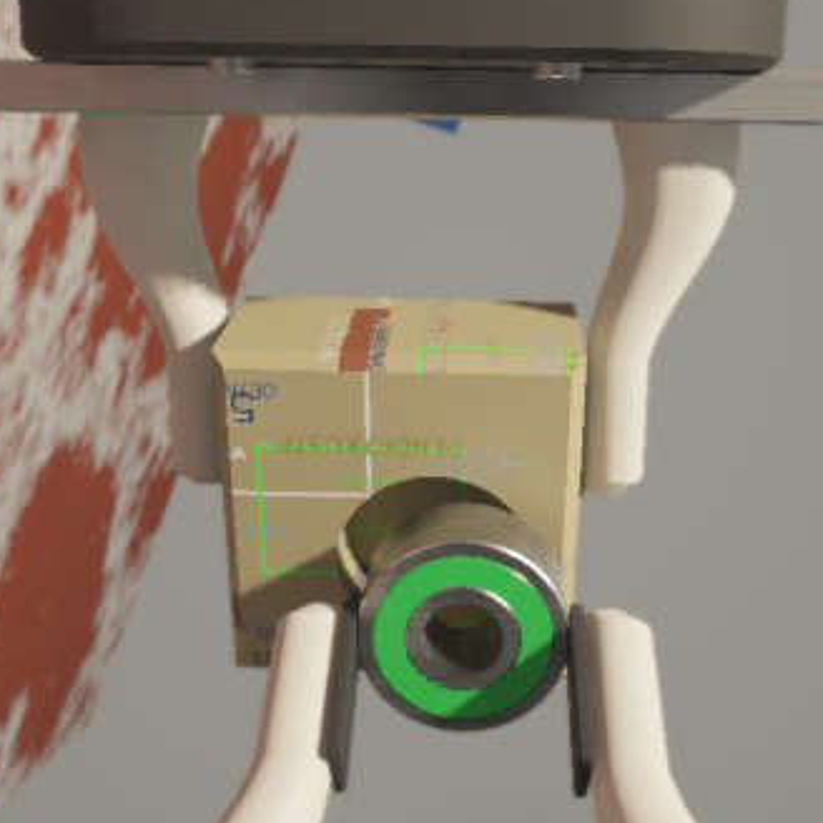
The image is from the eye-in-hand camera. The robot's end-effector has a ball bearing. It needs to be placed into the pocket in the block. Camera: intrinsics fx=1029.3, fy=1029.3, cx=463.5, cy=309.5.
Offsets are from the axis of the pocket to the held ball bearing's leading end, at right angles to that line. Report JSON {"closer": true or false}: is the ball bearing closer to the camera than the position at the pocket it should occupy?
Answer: {"closer": false}
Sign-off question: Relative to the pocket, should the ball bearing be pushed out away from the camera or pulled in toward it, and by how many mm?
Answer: In toward the camera, 1.6 mm
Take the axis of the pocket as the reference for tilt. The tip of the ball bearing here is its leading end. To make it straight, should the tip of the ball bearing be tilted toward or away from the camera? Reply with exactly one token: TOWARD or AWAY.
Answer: TOWARD
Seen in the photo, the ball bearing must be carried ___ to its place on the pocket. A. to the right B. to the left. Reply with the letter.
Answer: B
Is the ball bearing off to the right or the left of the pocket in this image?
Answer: The right
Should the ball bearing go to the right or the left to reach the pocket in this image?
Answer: The left
